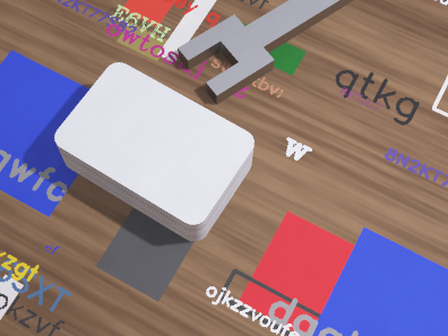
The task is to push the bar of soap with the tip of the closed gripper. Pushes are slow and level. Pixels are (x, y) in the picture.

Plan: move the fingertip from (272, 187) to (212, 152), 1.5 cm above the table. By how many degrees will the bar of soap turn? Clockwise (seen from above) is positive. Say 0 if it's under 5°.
-9
